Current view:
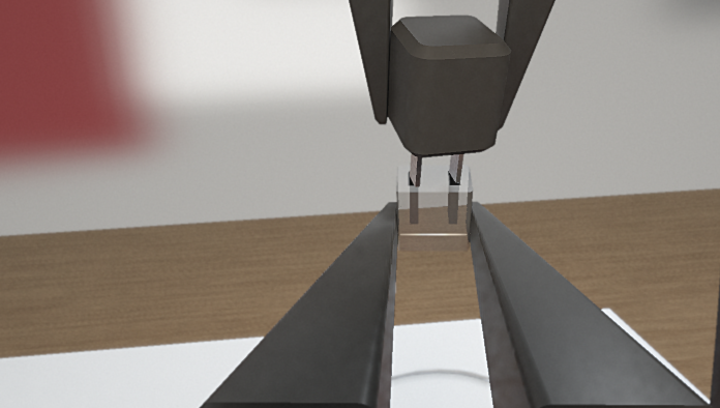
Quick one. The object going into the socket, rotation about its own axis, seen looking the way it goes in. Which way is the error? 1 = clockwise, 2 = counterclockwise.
2
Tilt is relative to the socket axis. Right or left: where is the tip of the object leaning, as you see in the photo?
left
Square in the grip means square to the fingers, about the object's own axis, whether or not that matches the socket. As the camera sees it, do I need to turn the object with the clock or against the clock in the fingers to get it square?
with
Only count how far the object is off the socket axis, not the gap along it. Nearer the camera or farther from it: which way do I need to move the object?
Farther from it.
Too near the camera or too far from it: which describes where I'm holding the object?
Too near the camera.
